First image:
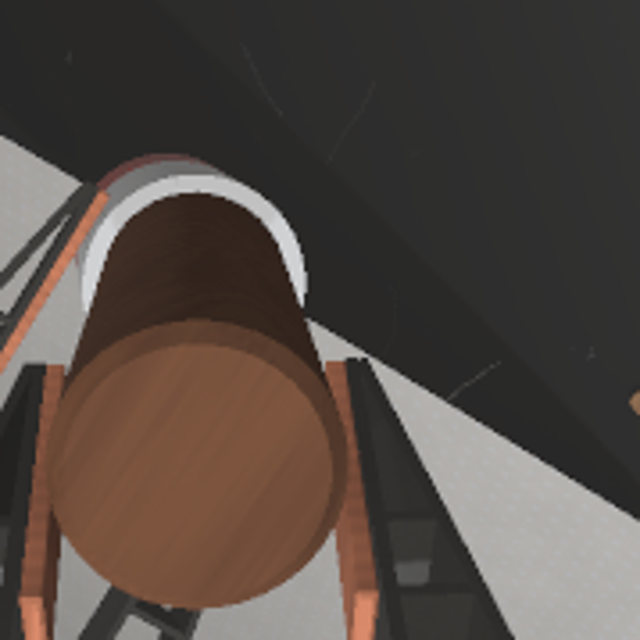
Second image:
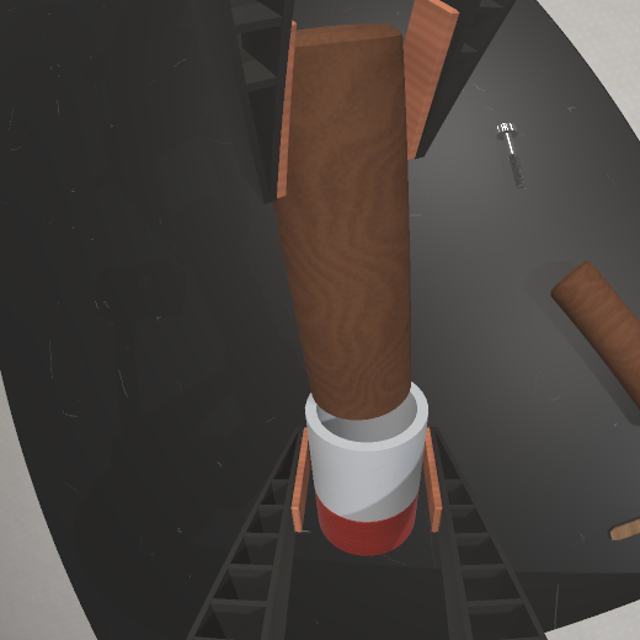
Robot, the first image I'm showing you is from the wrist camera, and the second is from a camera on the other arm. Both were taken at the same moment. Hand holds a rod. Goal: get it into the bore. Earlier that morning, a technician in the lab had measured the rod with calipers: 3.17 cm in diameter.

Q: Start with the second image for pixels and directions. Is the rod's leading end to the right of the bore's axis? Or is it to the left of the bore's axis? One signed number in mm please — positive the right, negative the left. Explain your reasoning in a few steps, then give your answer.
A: Tip at (361, 386), bore at (366, 406)
Gap along the axis ≈ 7.1 mm
Pushed straight in, it lands at (361, 403)
Its miss has a component of 5.4 px to the left
Scale that way ≈ 3.08 px/mm
Offset = 5.4 / 3.08 = 1.8 mm
Answer: -1.8

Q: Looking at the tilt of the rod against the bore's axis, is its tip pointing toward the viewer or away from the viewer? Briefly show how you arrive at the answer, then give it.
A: Tip at (361, 386)
50 mm back along its center line: (346, 246)
If it were straight, that would be at (360, 238)
The difference has a component of 6.8 px toward the viewer
At about 1.5 px/mm, that's 6.8 / 1.5 = 4.5 mm
Its rear end leans asin(4.5 / 50) = 5° that way, so its tip points away from the viewer
Answer: away

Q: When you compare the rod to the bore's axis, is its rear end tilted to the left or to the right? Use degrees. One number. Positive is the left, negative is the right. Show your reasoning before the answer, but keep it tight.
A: Tip at (361, 386)
50 mm back along its center line: (346, 246)
If it were straight, that would be at (360, 238)
The difference has a component of 13.5 px to the left
At about 3.96 px/mm, that's 13.5 / 3.96 = 3.4 mm
Its rear end leans asin(3.4 / 50) = 4° that way, so its tip points to the right
Answer: 4

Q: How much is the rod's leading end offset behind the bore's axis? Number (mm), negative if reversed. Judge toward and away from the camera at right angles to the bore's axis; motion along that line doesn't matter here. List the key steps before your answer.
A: Tip at (361, 386), bore at (366, 406)
Gap along the axis ≈ 7.1 mm
Pushed straight in, it lands at (361, 403)
Its miss has a component of 2.6 px away from the viewer
Scale that way ≈ 2.05 px/mm
Offset = 2.6 / 2.05 = 1.3 mm
Answer: 1.3

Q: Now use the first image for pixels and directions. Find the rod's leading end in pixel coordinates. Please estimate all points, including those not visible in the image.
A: (194, 281)

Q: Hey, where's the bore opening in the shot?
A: (194, 286)

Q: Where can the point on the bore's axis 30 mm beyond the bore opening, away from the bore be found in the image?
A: (215, 315)

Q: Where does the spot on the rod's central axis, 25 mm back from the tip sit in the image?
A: (194, 311)

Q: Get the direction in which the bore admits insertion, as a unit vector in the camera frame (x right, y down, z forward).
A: [-0.13, -0.23, 0.96]

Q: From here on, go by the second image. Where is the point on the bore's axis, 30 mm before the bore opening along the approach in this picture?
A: (366, 328)

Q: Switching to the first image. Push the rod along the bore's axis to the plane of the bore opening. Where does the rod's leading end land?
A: (190, 275)

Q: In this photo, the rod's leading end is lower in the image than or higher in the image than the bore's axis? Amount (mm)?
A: 2.0 mm higher

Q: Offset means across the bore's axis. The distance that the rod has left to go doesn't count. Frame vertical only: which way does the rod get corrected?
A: Toward the bottom
